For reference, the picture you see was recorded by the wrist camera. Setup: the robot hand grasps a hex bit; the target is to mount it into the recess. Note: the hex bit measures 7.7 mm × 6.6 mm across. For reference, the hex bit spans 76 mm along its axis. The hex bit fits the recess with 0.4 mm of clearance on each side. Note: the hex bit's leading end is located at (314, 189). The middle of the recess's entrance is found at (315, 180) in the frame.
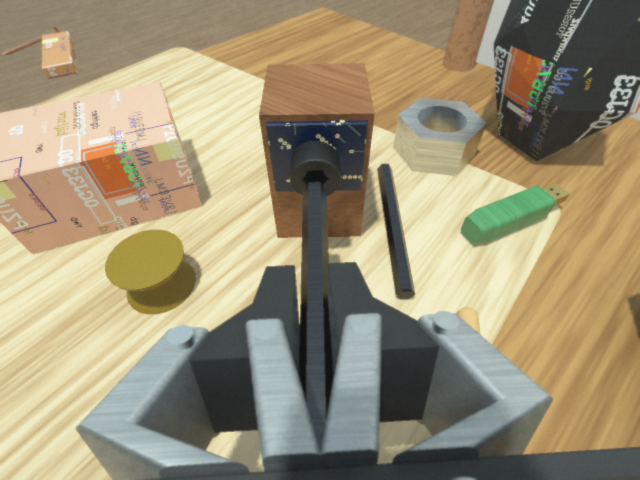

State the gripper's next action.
It's lined up and straight, so slide it straight in.
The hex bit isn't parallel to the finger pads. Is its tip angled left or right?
Right
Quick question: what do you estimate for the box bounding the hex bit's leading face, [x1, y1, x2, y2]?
[305, 182, 324, 195]
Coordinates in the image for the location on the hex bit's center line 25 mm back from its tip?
(315, 248)
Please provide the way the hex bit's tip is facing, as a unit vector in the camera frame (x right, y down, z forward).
[-0.01, -0.76, 0.65]
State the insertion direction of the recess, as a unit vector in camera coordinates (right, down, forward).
[-0.01, -0.76, 0.65]
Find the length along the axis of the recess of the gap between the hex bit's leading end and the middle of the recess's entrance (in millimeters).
4.4
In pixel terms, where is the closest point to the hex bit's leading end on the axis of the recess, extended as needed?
(315, 189)
